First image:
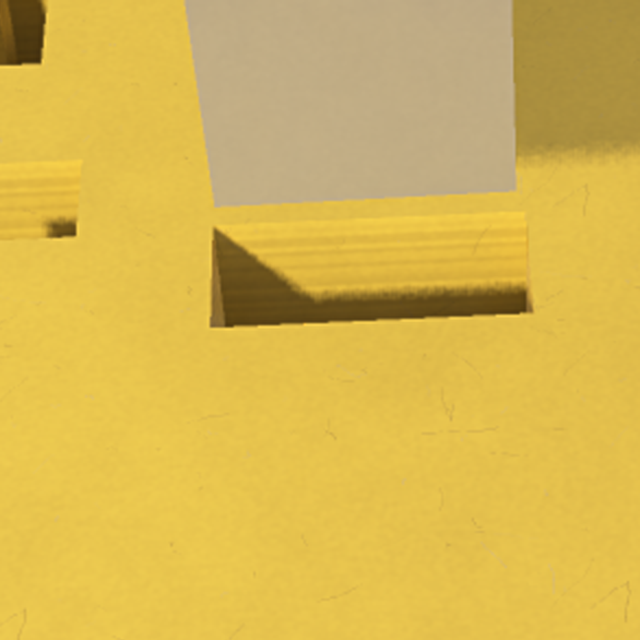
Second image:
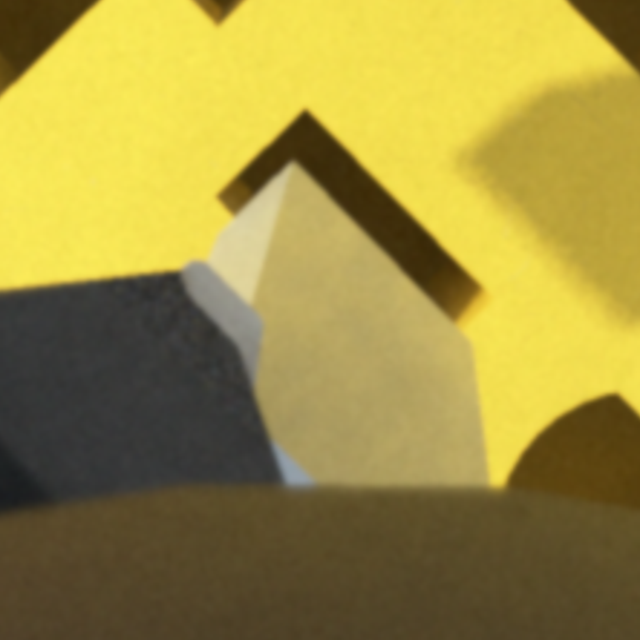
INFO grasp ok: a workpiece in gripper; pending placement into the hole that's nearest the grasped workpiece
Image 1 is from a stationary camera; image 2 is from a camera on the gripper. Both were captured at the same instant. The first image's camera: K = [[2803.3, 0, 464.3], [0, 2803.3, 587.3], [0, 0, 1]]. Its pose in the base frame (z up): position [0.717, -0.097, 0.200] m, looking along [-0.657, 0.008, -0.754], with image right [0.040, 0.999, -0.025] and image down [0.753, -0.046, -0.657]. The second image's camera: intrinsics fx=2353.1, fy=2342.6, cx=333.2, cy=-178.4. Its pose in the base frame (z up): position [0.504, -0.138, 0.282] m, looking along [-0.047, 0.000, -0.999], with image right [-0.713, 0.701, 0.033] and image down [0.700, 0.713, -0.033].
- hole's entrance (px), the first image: (370, 268)
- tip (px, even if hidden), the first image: (365, 165)
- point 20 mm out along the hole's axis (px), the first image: (359, 99)
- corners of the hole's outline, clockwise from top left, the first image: (212, 225), (525, 211), (534, 313), (209, 328)
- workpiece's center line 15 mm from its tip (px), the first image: (354, 37)
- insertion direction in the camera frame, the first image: [0.02, 0.66, 0.75]
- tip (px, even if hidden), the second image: (345, 285)
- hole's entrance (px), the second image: (354, 247)
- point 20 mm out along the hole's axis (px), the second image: (363, 277)
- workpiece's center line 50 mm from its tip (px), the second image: (331, 413)
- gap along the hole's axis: 14.5 mm
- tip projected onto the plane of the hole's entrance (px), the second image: (340, 263)
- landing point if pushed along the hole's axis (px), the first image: (373, 285)

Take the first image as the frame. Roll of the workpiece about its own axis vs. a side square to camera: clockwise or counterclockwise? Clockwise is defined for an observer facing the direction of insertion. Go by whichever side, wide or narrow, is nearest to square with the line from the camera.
clockwise

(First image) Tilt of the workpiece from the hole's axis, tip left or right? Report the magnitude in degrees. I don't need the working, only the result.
right, 1°

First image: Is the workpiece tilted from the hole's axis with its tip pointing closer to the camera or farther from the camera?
farther

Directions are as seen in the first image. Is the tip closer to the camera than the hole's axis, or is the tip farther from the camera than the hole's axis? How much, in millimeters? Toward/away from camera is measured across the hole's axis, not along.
closer, 2.3 mm

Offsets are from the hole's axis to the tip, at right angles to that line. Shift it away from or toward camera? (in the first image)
Away

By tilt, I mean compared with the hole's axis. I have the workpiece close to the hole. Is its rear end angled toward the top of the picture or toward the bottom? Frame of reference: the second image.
Bottom

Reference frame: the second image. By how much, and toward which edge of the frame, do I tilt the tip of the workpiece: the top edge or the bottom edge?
3° toward the bottom edge
